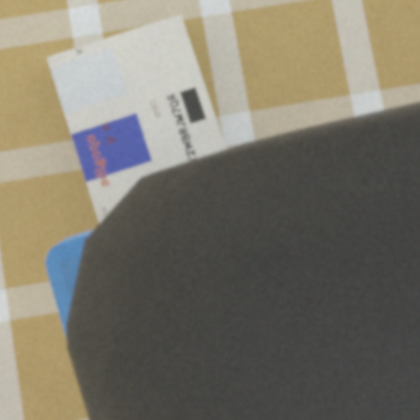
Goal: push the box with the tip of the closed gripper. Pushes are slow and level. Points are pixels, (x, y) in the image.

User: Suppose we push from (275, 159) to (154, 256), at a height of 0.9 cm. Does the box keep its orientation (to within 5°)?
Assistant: No.

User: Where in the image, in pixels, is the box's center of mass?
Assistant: (143, 127)

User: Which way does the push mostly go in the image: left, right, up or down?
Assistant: left
